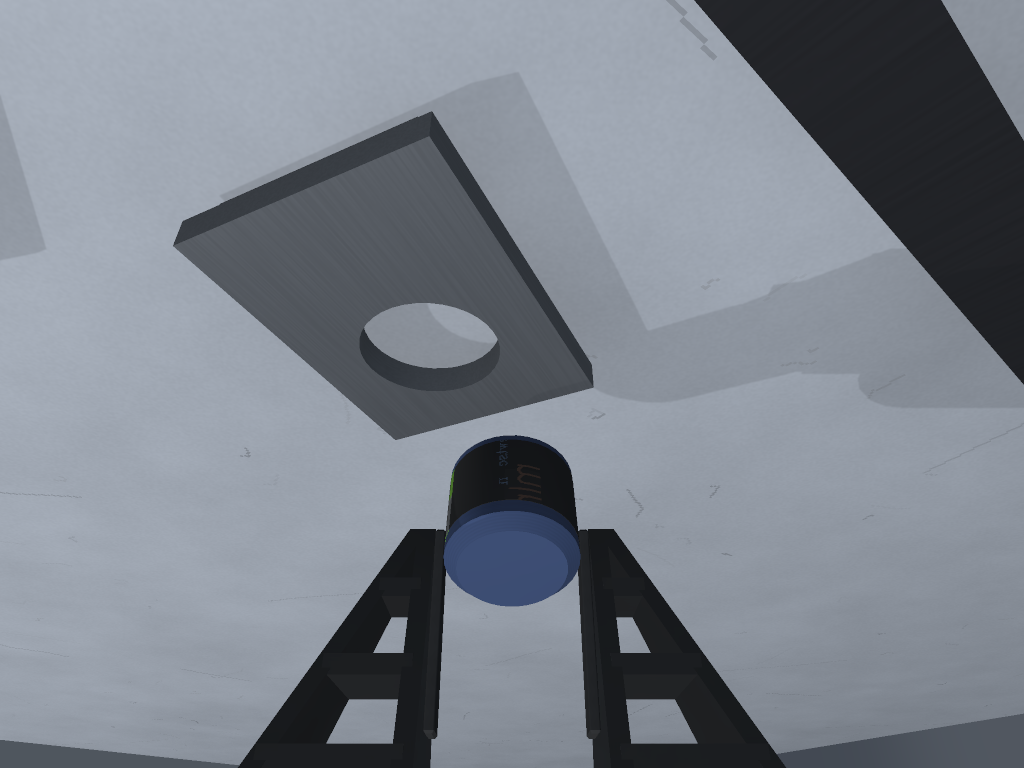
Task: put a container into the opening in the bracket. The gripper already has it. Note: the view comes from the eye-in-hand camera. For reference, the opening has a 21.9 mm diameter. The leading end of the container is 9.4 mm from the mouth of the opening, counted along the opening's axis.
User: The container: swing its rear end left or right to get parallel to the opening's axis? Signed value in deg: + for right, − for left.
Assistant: 1
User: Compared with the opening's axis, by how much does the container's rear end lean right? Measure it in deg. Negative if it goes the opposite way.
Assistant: -1
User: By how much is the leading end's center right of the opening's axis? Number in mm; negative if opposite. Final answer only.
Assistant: 14.2
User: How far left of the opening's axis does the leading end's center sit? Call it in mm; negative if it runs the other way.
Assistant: -14.2
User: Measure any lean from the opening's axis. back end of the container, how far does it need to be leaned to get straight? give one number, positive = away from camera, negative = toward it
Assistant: +19°
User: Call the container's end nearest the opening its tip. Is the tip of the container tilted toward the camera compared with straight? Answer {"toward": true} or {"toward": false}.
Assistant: {"toward": false}
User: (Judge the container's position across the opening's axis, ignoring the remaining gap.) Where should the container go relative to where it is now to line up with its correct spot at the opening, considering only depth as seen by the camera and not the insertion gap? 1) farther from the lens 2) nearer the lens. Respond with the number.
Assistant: 2
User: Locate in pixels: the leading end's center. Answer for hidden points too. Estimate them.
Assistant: (511, 474)
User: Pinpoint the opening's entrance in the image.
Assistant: (430, 350)
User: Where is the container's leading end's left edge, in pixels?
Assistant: (463, 472)
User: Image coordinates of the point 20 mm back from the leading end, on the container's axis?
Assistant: (512, 563)
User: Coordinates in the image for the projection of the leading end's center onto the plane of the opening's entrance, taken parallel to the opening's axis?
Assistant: (511, 428)
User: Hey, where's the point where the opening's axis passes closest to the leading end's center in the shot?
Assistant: (425, 400)
